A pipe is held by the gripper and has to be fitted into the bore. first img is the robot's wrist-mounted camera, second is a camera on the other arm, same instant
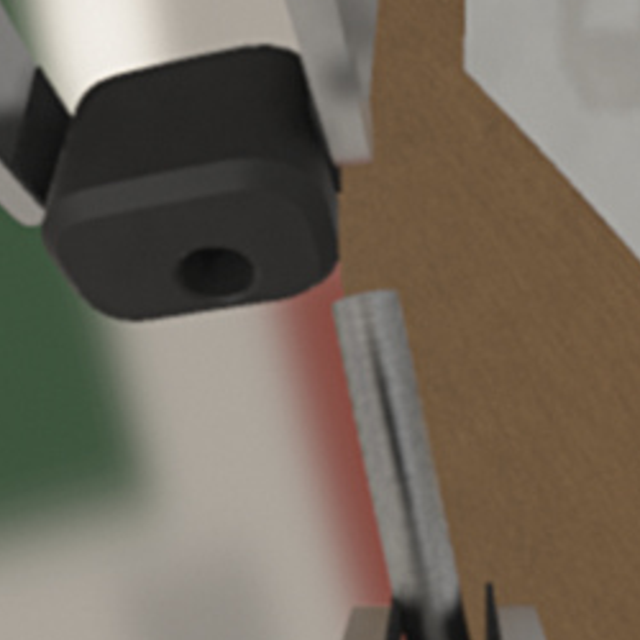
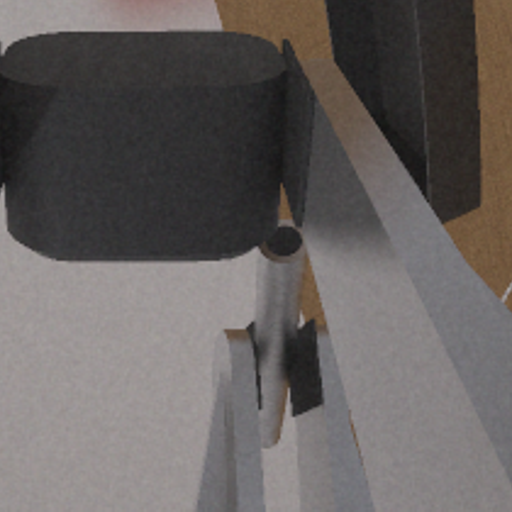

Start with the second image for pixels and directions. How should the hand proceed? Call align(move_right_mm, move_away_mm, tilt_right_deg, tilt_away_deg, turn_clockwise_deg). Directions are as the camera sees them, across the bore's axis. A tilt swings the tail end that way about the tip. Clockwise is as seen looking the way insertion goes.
align(-17.1, -2.9, -2, -29, 0)
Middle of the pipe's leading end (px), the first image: (364, 298)
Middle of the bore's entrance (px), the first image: (216, 276)
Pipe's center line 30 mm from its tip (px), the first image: (420, 562)
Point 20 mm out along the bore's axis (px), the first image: (205, 425)
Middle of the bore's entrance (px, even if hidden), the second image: (160, 212)
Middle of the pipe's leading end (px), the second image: (284, 240)
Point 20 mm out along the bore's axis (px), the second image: (160, 329)
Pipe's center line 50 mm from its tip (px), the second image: (272, 368)
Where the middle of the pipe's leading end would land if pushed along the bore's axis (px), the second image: (286, 205)
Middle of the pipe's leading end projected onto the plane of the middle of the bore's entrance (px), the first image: (362, 259)
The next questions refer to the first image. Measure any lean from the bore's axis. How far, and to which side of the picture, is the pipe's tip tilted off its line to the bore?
12° to the left
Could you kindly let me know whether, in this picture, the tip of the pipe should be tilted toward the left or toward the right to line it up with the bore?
The tip should be tilted toward the right.
